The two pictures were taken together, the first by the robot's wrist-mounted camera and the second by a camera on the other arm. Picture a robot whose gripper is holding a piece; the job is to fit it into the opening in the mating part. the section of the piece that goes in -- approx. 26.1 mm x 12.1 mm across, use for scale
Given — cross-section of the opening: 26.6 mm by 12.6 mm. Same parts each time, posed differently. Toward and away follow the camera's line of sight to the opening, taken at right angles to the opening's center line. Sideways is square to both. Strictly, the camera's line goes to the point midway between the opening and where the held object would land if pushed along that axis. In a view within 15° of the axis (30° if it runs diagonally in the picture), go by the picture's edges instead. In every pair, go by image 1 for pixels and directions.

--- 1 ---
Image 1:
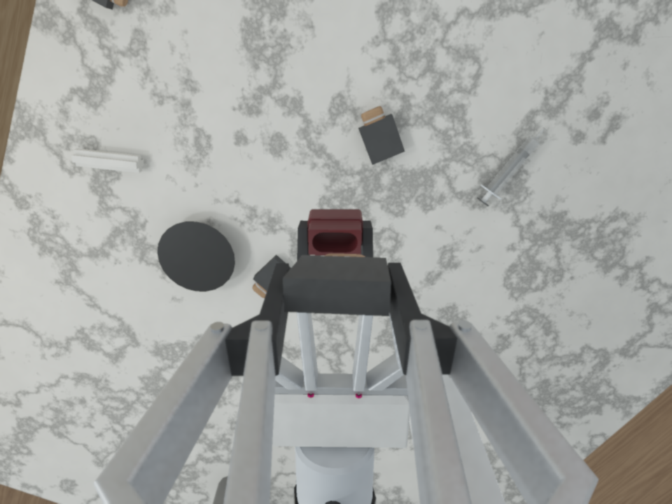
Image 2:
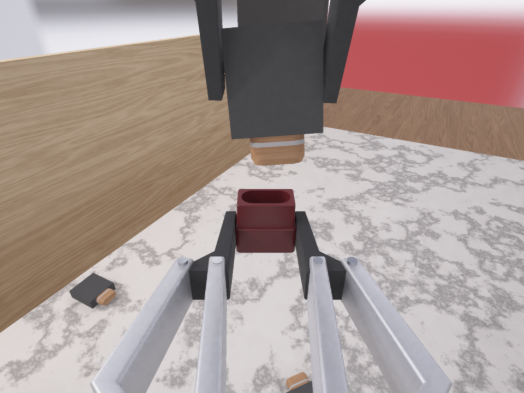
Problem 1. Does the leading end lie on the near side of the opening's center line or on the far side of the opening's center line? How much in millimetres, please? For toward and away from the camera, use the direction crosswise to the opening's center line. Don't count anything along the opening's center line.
2.9 mm to the far side
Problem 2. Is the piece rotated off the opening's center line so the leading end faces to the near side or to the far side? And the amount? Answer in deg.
14° to the far side
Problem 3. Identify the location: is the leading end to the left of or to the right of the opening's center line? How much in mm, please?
5.7 mm right
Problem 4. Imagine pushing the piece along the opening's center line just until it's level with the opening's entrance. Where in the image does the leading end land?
[344, 247]
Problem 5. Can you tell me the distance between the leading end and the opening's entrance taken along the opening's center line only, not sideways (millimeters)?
22.1

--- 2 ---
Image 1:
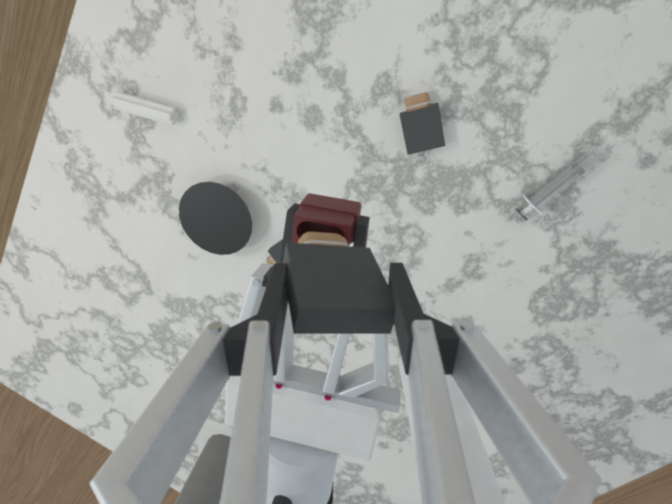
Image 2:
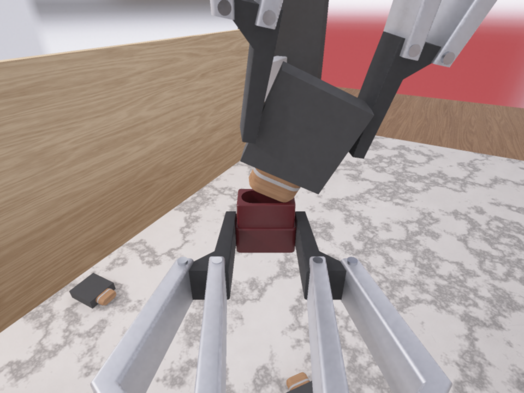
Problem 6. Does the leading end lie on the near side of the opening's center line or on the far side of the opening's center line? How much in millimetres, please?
0.9 mm to the far side
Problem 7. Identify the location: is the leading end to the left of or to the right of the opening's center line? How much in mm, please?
2.2 mm right
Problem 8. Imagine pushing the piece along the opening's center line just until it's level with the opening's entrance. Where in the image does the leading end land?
[323, 237]
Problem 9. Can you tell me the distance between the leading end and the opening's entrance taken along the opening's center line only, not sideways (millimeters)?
4.8

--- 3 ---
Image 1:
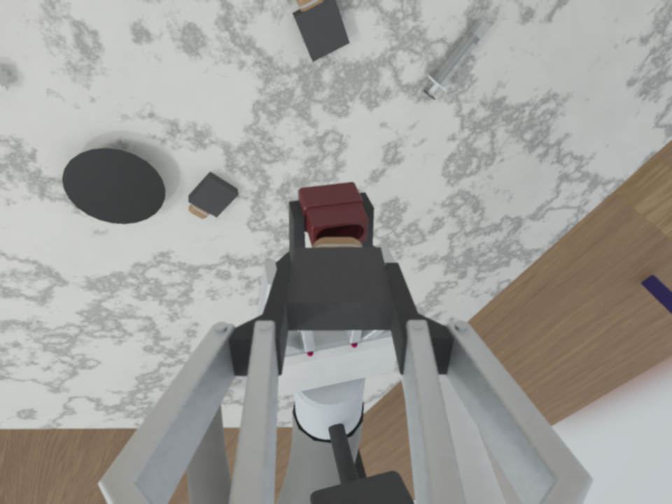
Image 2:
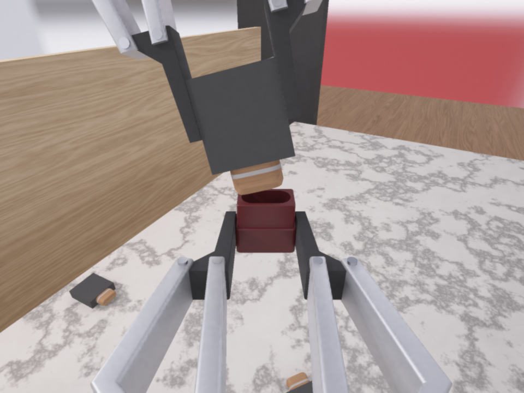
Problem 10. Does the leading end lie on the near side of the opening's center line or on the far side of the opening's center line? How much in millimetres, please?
1.1 mm to the far side
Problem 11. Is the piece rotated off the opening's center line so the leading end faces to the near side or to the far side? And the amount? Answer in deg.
20° to the far side
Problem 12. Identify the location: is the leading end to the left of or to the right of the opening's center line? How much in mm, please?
3.5 mm left
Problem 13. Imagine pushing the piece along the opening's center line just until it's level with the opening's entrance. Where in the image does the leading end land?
[334, 238]
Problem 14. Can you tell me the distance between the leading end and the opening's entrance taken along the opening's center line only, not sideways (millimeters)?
6.3

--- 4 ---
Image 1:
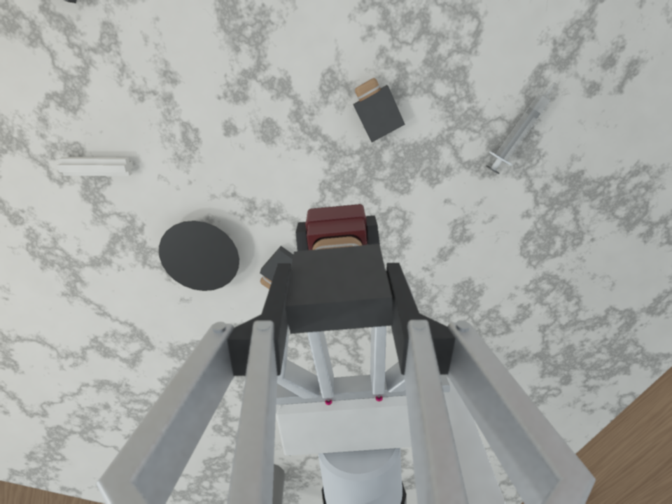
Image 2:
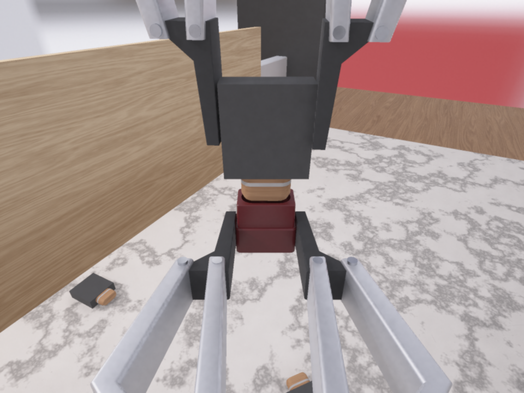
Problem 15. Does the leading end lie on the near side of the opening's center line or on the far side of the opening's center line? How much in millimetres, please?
0.1 mm to the far side
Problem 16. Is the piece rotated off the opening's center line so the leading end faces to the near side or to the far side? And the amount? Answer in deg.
0°
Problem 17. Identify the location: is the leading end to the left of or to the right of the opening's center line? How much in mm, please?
0.1 mm left
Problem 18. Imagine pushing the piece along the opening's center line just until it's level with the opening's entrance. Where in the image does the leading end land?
[337, 246]
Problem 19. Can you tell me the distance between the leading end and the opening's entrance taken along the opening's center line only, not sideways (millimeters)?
1.0

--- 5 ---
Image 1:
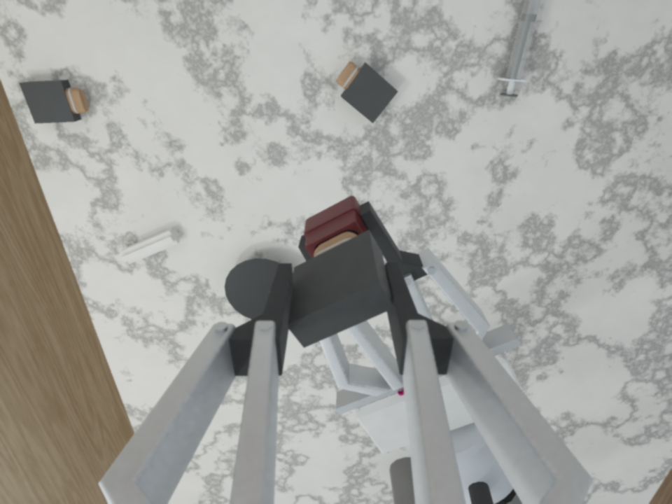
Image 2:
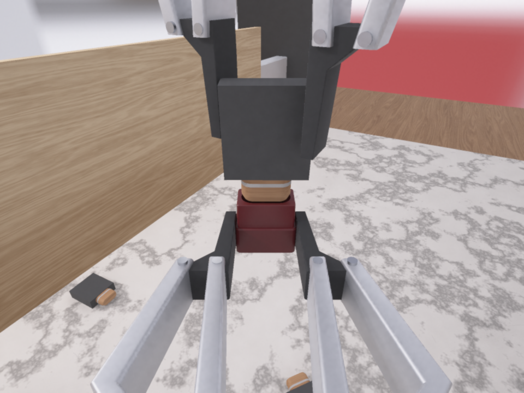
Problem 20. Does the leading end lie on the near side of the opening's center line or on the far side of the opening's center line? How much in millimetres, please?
0.1 mm to the near side
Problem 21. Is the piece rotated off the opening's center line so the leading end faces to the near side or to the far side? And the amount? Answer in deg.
0°
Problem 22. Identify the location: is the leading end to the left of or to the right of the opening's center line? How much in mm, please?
0.0 mm
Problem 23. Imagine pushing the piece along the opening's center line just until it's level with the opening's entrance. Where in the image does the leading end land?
[337, 246]
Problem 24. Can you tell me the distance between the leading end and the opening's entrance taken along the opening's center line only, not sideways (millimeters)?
0.4
